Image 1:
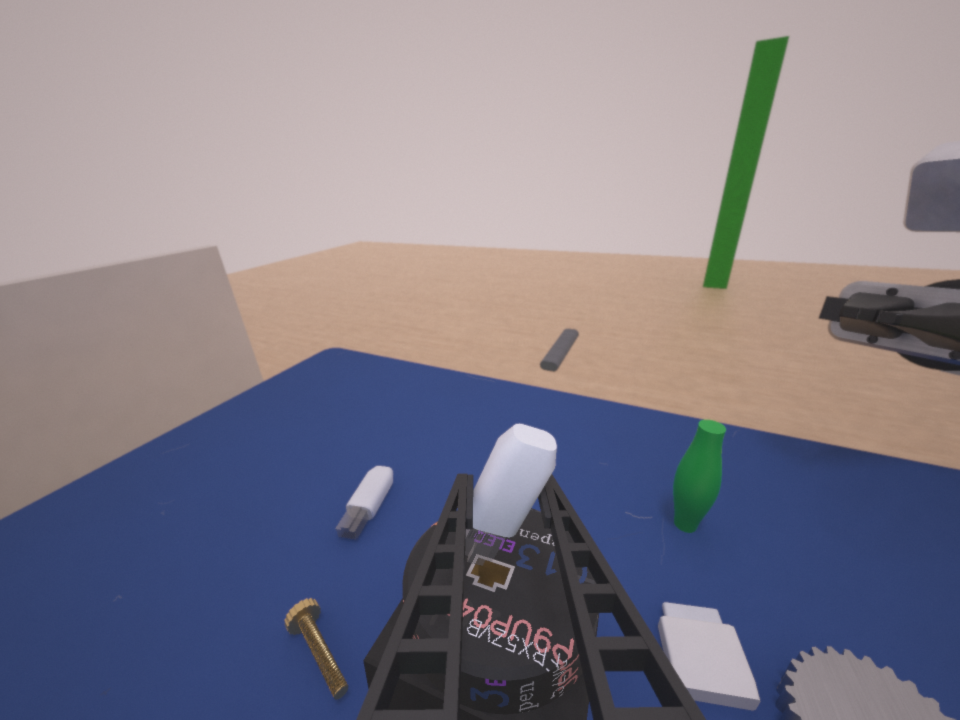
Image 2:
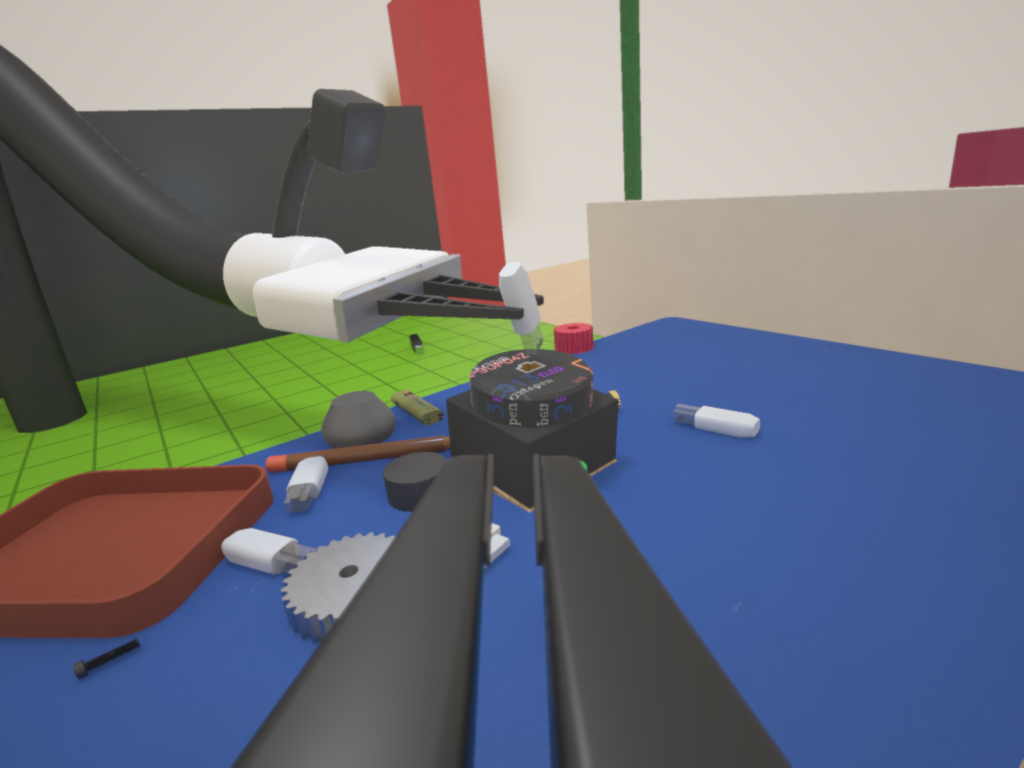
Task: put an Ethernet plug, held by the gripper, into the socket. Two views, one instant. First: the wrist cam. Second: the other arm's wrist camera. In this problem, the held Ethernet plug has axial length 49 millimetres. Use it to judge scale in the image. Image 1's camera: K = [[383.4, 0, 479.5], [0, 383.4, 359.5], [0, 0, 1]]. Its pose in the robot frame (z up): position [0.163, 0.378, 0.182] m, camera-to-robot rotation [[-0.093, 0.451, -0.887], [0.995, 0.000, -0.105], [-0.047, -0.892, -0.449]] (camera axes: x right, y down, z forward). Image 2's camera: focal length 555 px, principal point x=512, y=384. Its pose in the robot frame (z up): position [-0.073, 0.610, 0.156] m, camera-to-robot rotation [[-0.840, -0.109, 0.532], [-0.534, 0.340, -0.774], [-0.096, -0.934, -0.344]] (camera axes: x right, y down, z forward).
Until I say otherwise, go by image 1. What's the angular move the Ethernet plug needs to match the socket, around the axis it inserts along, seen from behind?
22 degrees clockwise
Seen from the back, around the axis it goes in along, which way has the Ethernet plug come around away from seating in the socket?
Counterclockwise
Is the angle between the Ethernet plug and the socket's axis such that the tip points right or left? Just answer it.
Left
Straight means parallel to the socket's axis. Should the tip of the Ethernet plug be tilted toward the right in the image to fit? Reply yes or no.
yes
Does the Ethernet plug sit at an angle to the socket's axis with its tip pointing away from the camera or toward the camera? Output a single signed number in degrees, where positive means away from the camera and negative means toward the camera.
6
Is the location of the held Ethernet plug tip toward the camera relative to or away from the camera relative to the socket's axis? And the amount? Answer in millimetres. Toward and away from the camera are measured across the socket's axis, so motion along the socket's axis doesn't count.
Away, 0.3 mm
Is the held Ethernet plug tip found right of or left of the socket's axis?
Left
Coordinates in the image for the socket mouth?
x=490, y=571
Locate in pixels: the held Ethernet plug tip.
x=475, y=548
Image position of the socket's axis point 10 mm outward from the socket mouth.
x=490, y=548
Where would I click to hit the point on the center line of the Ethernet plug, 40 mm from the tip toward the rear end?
x=521, y=461
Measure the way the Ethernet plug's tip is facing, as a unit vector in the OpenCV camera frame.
[-0.34, 0.84, 0.43]
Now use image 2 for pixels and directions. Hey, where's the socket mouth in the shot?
x=530, y=367
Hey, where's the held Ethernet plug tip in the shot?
x=535, y=347
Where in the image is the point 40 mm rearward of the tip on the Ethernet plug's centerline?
x=515, y=285
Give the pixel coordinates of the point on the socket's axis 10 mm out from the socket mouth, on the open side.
x=530, y=349
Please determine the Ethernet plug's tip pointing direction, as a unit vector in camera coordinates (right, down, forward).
[0.27, 0.73, 0.63]
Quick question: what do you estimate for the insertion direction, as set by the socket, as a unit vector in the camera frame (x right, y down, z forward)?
[0.03, 0.91, 0.42]
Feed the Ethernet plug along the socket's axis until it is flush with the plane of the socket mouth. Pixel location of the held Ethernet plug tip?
x=535, y=363
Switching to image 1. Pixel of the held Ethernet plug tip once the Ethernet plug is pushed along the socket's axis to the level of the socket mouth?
x=475, y=570
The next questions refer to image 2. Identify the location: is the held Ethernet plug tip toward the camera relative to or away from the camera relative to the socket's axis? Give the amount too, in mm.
Away, 4.5 mm
